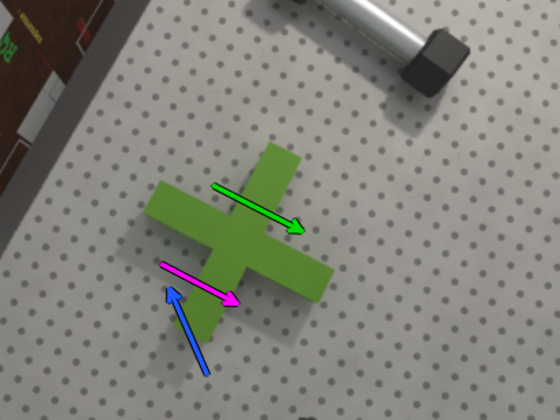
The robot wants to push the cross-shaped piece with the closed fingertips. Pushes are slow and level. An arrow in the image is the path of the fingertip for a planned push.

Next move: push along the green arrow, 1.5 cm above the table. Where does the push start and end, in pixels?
From (213, 185) to (301, 230)

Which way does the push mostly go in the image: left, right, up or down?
right

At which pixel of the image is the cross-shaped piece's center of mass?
(237, 242)

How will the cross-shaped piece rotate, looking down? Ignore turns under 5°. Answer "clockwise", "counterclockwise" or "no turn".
clockwise
